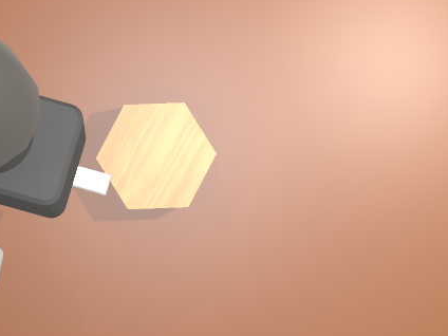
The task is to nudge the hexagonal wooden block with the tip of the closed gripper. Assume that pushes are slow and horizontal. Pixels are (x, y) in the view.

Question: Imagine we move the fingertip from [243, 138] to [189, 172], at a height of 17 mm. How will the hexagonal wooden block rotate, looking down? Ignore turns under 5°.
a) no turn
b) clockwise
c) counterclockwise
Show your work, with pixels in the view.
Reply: In the view, it goes mostly left.
The center of mass is at [156, 155].
The push's line passes below the center of mass.
Pushing left, below the center of mass, turns it clockwise.
Answer: b
